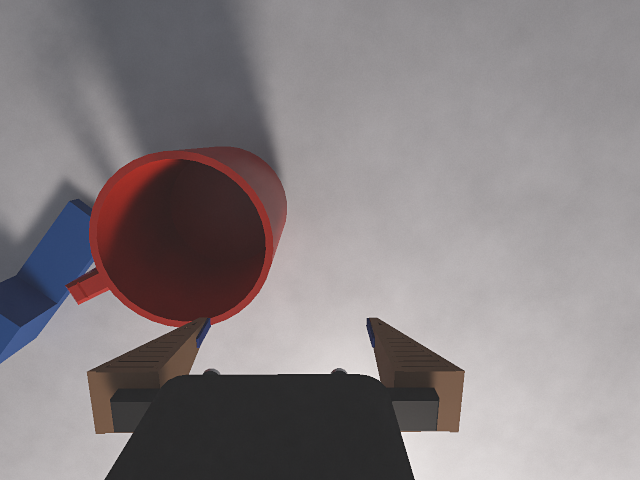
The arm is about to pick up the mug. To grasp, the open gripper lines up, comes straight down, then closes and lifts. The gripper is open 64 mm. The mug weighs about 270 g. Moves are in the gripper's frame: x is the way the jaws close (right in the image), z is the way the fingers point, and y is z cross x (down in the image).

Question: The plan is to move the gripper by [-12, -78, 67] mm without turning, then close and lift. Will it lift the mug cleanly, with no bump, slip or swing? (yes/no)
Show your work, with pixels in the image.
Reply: Open fingertips: [211, 129] and [333, 130]
Their height above the table: 65 mm
Way in: clear.
Between the pads: nothing. They close 8 mm to the side of it.
Answer: no
